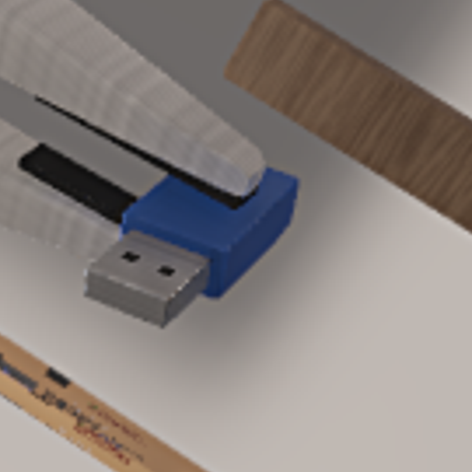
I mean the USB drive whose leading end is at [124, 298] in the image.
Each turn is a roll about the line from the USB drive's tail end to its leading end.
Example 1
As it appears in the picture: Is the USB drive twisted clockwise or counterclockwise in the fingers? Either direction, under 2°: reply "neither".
Counterclockwise
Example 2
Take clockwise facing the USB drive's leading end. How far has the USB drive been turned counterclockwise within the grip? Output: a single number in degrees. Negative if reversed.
9.2
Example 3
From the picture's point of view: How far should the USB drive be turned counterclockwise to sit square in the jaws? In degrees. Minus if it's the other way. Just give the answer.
-9.2
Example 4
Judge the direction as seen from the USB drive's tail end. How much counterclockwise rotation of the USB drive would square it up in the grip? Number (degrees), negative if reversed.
9.2
